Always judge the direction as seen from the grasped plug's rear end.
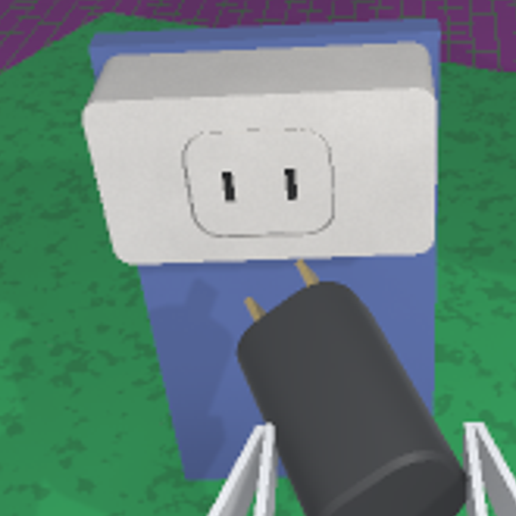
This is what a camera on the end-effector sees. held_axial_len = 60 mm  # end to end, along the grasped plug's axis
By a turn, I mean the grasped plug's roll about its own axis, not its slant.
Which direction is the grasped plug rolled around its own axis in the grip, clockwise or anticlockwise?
anticlockwise
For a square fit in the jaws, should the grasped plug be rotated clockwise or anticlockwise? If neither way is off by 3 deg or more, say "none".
clockwise
